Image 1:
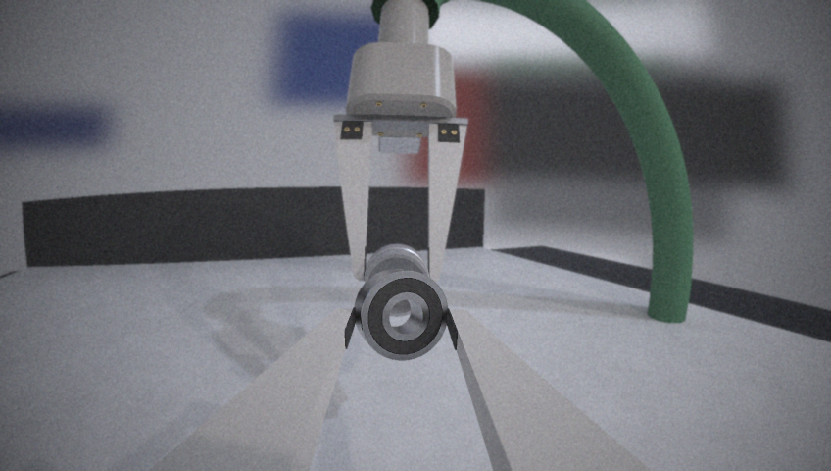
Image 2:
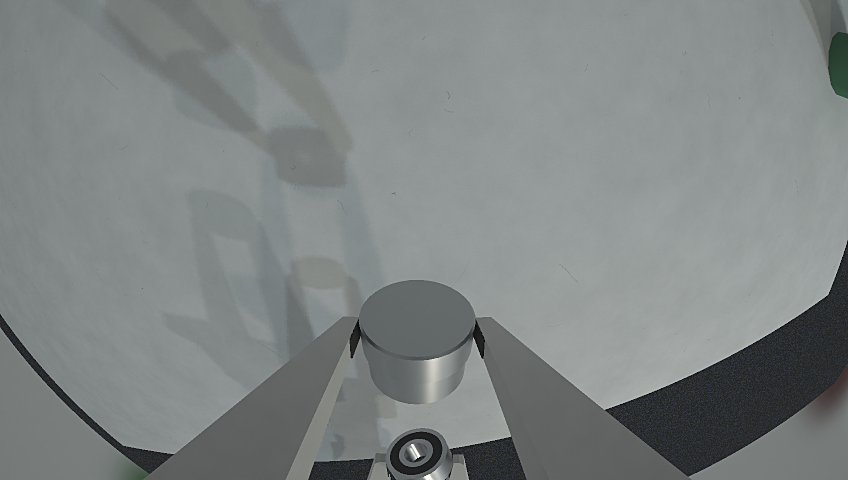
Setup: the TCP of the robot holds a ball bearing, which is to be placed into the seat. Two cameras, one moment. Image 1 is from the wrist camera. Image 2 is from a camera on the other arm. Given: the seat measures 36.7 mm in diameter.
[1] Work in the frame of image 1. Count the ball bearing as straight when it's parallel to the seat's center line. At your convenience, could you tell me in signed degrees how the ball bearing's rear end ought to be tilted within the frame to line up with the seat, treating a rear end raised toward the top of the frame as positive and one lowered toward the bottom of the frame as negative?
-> -9°

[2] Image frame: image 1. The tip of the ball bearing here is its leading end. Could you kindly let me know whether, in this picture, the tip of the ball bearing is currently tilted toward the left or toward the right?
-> The tip is tilted toward the left.

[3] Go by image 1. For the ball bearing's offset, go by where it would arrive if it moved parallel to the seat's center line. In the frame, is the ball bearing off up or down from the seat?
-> up

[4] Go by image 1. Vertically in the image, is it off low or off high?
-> High

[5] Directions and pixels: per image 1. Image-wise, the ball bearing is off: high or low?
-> High
